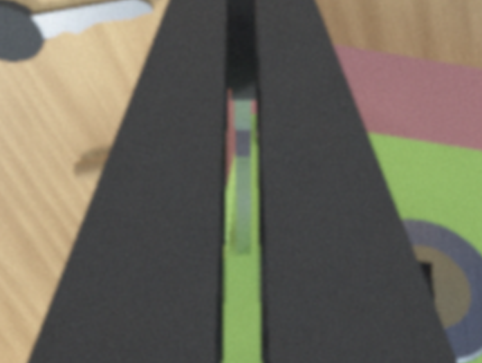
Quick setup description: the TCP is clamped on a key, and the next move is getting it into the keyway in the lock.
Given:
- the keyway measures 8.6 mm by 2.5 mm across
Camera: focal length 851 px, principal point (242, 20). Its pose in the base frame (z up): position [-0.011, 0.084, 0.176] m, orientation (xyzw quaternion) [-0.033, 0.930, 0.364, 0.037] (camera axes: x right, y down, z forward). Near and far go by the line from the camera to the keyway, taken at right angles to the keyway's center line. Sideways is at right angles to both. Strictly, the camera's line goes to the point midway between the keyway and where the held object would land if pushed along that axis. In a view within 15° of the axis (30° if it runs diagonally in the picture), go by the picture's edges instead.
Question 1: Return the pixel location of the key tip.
(244, 248)

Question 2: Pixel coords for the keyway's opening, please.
(426, 285)

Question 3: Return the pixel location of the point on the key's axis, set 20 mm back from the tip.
(243, 152)

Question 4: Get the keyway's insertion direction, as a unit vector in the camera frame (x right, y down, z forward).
[-0.14, 0.72, 0.68]

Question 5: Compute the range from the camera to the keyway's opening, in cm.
14.4 cm

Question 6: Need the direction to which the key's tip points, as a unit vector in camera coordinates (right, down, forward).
[0.01, 0.84, 0.54]

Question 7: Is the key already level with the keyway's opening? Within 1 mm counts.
Yes

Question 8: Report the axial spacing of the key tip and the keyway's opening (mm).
0.5

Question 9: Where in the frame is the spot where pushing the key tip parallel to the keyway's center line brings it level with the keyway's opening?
(243, 250)

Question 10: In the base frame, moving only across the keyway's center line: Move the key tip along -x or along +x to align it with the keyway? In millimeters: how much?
29.2 mm -x

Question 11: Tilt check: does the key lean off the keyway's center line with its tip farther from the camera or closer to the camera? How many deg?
7° closer

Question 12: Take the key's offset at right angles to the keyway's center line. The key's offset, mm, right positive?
-28.2 mm

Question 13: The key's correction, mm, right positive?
28.2 mm

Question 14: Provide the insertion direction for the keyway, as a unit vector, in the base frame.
[0.10, 0.99, 0.00]

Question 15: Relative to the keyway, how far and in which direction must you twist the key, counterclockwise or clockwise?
Twist it 5° clockwise.

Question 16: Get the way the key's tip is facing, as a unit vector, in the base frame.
[-0.06, 0.98, 0.17]

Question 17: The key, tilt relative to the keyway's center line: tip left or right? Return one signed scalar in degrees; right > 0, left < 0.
12

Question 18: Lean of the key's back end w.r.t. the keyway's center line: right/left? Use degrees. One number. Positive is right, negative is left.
-12

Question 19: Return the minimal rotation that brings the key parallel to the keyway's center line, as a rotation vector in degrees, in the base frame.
[-10, 1, -9]
